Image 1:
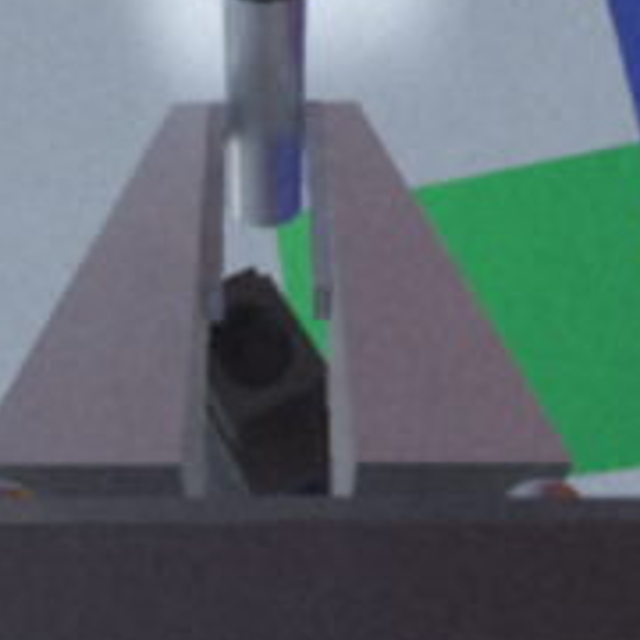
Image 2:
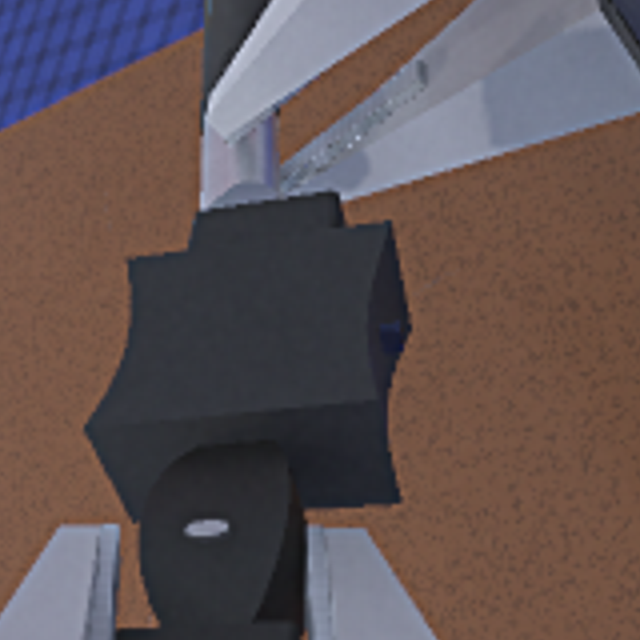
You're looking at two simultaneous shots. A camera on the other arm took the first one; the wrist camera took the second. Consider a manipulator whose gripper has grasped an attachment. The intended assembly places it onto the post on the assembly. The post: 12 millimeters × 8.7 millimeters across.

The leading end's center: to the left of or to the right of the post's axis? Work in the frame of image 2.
right
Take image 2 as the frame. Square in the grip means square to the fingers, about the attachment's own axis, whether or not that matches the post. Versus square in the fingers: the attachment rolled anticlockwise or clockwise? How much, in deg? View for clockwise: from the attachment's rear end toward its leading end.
16° anticlockwise
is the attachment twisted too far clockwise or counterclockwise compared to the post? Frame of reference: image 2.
clockwise
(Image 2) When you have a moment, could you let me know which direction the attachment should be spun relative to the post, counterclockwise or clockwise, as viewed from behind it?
Counterclockwise
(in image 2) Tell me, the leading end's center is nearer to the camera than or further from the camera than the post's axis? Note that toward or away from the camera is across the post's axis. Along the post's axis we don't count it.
nearer
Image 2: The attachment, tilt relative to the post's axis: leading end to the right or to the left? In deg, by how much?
7° right
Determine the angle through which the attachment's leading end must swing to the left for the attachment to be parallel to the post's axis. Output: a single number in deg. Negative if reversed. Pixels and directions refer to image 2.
7
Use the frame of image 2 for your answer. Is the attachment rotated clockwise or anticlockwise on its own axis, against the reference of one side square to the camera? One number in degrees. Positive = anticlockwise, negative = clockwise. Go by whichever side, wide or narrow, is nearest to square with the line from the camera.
20
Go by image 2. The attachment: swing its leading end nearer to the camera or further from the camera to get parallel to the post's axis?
further
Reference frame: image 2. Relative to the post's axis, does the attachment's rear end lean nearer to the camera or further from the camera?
further
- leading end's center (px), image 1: [251, 344]
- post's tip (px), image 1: [265, 193]
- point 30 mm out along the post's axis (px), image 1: [267, 353]
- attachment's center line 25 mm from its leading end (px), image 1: [260, 426]
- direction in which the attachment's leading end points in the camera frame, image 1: [-0.05, -0.61, -0.79]
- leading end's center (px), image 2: [277, 248]
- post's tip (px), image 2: [240, 219]
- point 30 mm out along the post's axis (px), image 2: [242, 349]
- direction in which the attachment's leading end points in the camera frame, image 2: [0.14, -0.83, 0.55]
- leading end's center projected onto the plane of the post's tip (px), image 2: [273, 172]
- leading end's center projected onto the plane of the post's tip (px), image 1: [248, 238]
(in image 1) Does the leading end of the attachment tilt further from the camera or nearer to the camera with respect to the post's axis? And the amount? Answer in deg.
11° nearer
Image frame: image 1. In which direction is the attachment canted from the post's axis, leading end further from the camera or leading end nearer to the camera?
nearer
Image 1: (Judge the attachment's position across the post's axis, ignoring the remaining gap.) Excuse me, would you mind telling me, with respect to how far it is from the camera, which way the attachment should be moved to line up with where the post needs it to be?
Farther from the camera
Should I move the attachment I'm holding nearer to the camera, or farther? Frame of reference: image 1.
I should move it farther.
